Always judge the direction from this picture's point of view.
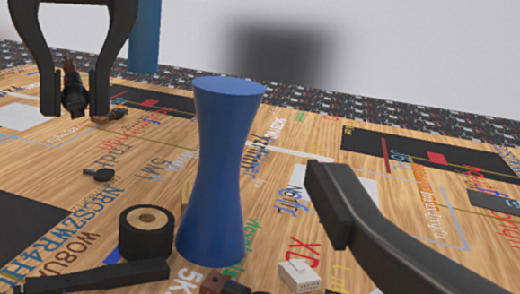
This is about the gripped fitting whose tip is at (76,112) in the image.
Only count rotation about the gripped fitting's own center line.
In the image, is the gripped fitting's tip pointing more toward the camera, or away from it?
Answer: toward
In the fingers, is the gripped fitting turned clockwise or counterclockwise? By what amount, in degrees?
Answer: counterclockwise, 19 degrees
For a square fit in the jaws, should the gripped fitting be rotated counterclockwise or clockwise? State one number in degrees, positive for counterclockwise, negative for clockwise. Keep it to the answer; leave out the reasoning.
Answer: -19
